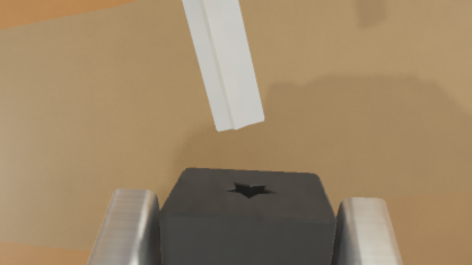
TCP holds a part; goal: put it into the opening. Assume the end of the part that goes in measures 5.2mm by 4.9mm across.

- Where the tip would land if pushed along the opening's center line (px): (239, 209)
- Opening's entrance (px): (249, 189)
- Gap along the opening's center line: 9.1 mm
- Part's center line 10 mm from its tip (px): (216, 16)
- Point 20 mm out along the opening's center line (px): (258, 5)
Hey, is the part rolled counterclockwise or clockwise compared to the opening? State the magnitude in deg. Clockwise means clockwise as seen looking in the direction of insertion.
14° clockwise
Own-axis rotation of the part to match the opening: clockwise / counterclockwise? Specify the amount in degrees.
14° counterclockwise
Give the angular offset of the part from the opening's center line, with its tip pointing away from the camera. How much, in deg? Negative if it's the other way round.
-2
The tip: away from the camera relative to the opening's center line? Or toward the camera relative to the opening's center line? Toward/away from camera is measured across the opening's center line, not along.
Toward
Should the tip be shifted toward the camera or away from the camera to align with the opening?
Away
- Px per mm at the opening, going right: 7.9
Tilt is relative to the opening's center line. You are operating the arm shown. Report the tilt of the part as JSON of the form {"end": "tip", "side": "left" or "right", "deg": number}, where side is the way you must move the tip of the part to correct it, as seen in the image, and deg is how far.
{"end": "tip", "side": "left", "deg": 17}
